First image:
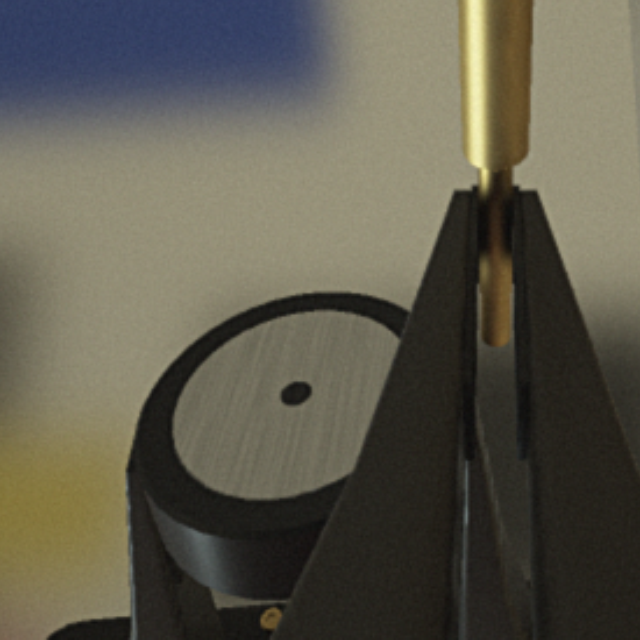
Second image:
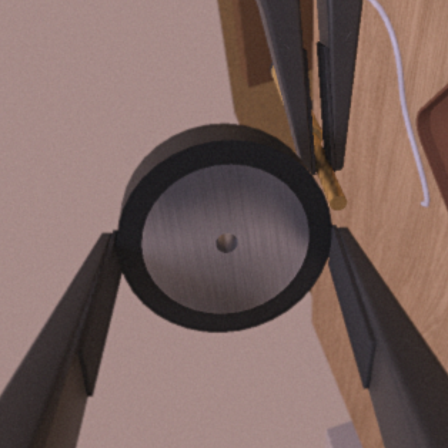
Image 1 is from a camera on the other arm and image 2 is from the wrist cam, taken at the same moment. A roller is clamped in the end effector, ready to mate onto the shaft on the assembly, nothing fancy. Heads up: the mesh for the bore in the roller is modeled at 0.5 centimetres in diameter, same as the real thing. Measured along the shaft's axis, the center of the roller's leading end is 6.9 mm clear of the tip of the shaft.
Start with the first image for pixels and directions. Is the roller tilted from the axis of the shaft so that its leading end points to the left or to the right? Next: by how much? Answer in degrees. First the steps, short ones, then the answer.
Leading end at [296, 393]
10 mm back along its center line: [306, 438]
If it were straight, that would be at [304, 429]
The difference has a component of 2.4 px to the right
At about 6.39 px/mm, that's 2.4 / 6.39 = 0.4 mm
Its rear end leans asin(0.4 / 10) = 2° that way, so its leading end points to the left
Answer: 2° left
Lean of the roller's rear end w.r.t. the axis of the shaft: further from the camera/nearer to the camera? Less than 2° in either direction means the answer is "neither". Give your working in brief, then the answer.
Leading end at [296, 393]
10 mm back along its center line: [306, 438]
If it were straight, that would be at [304, 429]
The difference has a component of 9.6 px nearer to the camera
At about 5.6 px/mm, that's 9.6 / 5.6 = 1.7 mm
Its rear end leans asin(1.7 / 10) = 10° that way, so its leading end points further from the camera
Answer: Nearer
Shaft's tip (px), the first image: [495, 334]
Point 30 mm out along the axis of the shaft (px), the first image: [495, 442]
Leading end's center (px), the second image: [220, 217]
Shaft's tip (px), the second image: [338, 203]
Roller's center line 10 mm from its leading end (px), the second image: [225, 235]
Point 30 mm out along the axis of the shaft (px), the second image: [371, 280]
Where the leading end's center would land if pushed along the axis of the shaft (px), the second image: [219, 201]
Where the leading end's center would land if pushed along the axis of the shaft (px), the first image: [289, 366]
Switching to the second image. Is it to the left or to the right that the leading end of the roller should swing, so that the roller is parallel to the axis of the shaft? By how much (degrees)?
5° right
